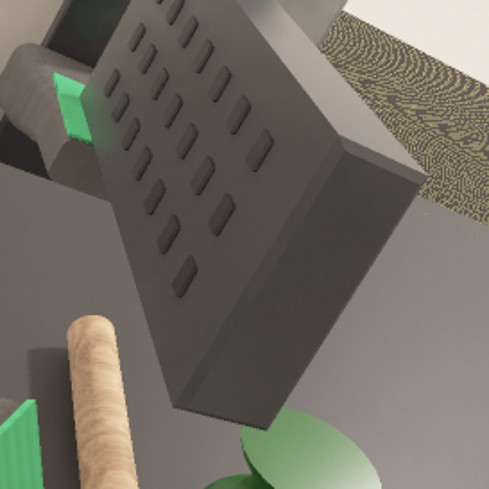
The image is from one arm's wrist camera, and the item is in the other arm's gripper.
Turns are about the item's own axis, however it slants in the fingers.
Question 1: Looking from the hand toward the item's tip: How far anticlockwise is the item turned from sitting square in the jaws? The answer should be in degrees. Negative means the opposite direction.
0
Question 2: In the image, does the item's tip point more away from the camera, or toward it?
Toward
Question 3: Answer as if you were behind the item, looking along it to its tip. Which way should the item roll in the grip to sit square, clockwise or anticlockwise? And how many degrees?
0°
